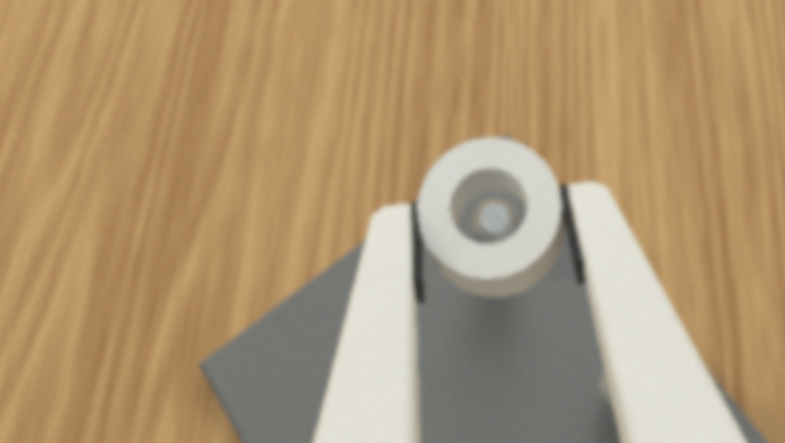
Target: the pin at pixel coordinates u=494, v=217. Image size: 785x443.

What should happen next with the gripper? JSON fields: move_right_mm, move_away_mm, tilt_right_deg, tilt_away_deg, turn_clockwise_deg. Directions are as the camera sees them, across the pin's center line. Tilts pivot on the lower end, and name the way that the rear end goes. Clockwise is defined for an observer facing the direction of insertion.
{"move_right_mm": 0.1, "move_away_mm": 12.2, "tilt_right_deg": 4, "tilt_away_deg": -2, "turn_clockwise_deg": 0}
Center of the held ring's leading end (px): (495, 226)
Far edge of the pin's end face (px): (492, 203)
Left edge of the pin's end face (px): (480, 219)
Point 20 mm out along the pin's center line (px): (489, 172)
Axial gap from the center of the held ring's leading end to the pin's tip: 29 mm
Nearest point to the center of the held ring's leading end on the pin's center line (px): (486, 149)
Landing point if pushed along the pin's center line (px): (502, 288)
